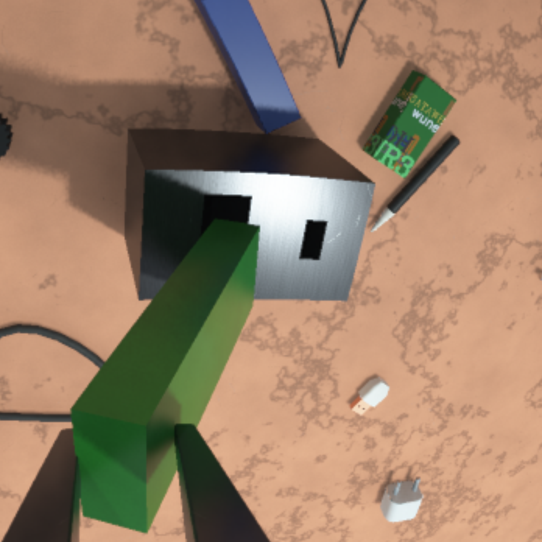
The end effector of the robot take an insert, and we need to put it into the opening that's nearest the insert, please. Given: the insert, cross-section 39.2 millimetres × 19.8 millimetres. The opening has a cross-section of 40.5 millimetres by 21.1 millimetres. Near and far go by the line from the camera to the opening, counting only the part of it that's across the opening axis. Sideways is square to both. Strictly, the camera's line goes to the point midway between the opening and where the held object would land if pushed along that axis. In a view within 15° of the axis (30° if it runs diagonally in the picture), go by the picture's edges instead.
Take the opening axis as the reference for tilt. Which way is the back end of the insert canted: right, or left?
It's canted left.
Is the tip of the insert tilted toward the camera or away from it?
away
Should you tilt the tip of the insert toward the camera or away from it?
toward
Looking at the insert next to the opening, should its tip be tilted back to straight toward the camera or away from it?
Its tip should be tilted back toward the camera.
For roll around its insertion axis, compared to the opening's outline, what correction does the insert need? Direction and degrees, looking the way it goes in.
Clockwise 3°
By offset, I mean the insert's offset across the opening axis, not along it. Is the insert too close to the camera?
No.
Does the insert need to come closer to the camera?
Yes.
